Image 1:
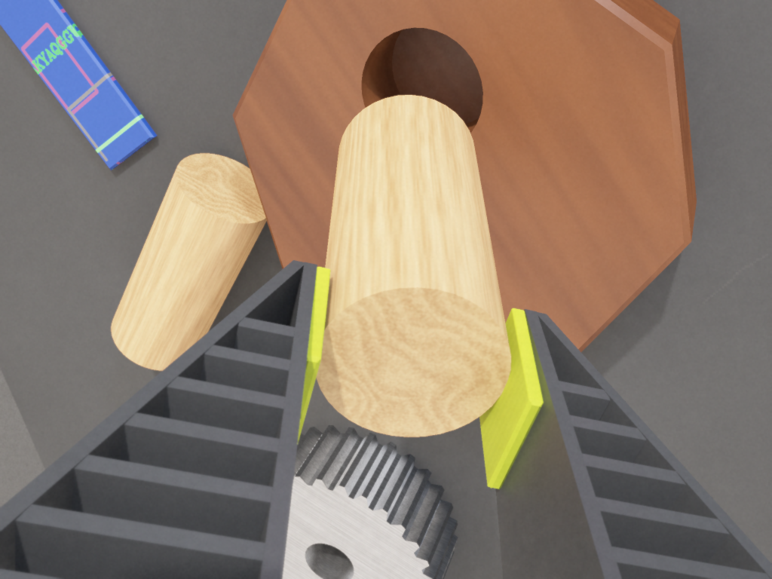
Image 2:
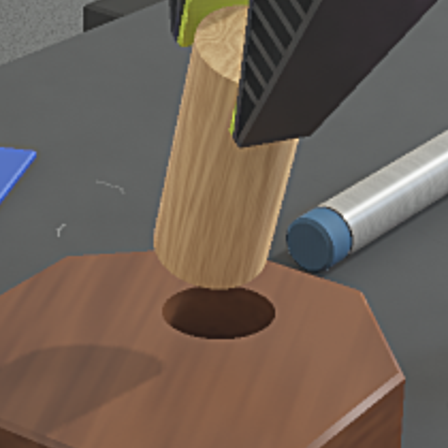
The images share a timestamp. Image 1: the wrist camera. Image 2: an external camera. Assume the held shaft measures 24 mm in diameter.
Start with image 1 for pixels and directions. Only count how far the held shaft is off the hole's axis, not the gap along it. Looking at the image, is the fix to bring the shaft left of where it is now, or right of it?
The fix is to bring it left.

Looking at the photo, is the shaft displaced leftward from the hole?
No

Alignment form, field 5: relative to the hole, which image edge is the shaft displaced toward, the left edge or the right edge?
Right edge

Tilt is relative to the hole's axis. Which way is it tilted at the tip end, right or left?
left

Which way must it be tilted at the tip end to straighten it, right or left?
right

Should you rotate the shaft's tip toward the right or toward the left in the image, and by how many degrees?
Toward the right, 20°

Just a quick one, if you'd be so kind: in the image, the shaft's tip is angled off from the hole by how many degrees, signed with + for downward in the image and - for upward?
-5°

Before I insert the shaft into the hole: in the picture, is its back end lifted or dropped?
Dropped

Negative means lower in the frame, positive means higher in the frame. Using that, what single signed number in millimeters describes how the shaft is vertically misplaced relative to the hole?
-5.9 mm

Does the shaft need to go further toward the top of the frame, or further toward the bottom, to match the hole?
Further toward the top
